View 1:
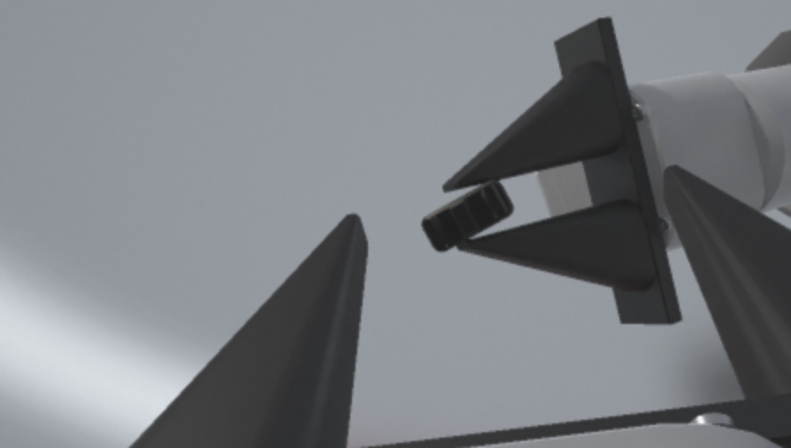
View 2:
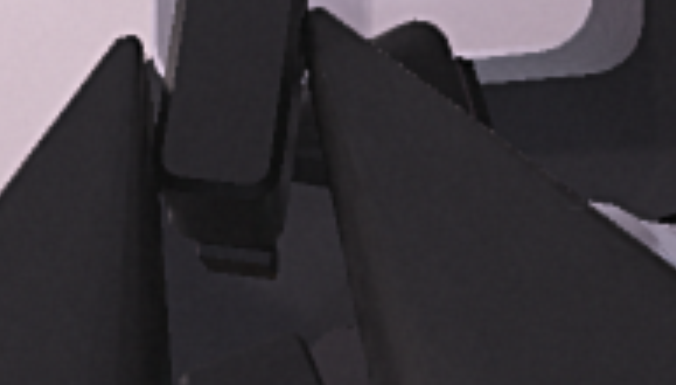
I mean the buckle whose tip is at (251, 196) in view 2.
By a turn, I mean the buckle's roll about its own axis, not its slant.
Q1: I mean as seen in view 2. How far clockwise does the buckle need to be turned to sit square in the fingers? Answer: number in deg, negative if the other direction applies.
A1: -15
